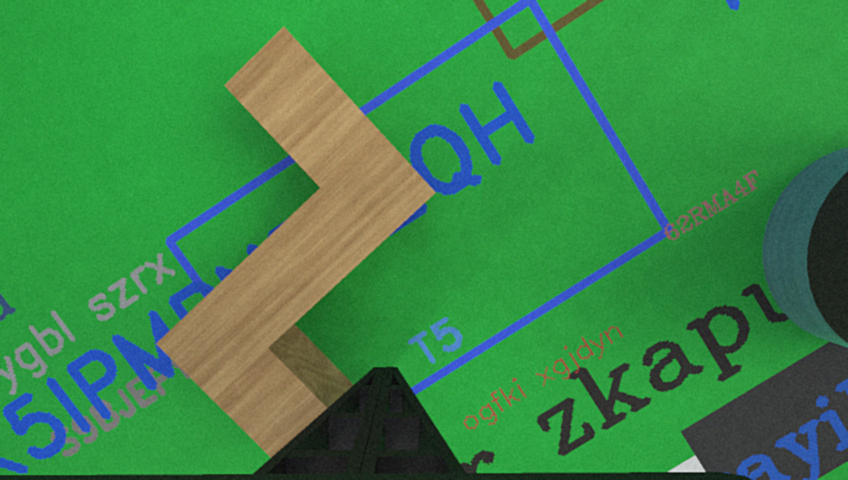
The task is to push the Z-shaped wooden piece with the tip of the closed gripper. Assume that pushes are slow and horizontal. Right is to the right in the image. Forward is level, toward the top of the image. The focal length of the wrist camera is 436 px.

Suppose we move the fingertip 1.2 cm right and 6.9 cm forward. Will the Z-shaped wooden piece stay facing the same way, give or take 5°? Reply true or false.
false

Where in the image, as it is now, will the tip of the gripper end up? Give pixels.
(431, 114)

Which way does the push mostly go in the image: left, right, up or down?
up
